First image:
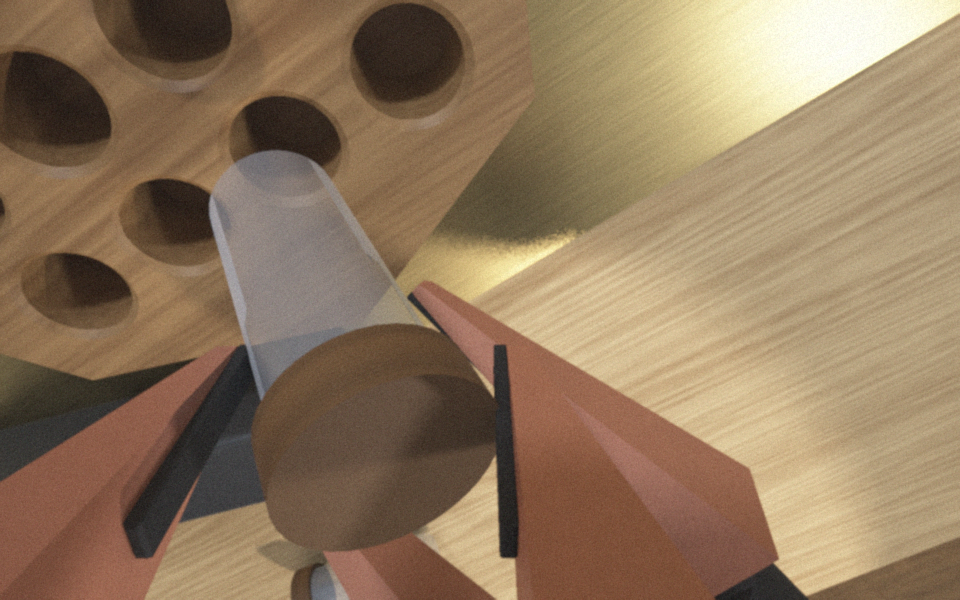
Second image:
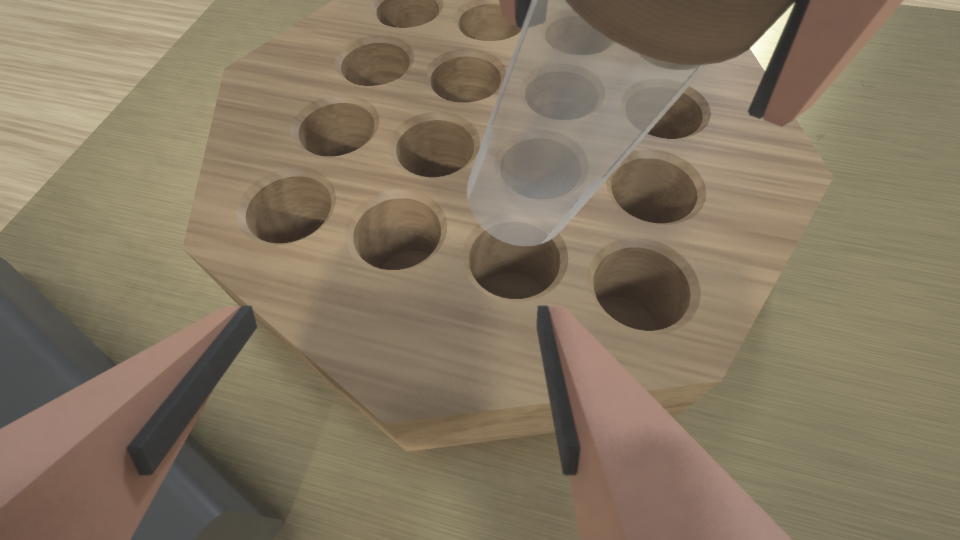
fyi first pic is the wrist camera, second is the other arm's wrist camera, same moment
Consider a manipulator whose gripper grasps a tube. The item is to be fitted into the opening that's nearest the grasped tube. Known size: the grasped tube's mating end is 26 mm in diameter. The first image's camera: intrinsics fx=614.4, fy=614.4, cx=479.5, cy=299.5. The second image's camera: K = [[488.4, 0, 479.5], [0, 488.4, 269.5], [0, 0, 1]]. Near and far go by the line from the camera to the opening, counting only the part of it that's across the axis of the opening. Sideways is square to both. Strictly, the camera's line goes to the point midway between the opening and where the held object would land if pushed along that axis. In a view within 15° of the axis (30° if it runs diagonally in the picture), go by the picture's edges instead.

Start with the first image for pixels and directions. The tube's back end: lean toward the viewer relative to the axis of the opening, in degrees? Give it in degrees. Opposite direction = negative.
7
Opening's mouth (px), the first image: (285, 152)
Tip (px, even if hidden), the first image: (275, 207)
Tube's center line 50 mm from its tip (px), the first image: (341, 353)
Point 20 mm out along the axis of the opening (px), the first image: (277, 193)
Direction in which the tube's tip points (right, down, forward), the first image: [-0.44, -0.56, 0.70]
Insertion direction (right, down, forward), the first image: [-0.16, -0.63, 0.76]
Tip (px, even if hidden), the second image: (518, 198)
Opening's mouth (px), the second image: (514, 255)
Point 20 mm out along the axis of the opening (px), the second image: (517, 212)
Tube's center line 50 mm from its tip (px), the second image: (609, 44)
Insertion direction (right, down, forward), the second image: [0.02, 0.51, 0.86]
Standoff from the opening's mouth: 25.6 mm
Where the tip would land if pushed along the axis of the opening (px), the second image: (514, 254)
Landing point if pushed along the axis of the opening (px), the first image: (285, 152)
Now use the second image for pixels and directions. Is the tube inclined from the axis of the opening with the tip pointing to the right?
No
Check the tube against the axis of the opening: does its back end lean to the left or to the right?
Right
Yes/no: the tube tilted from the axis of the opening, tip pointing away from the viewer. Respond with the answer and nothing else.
Yes
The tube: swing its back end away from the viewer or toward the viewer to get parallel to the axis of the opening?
Away
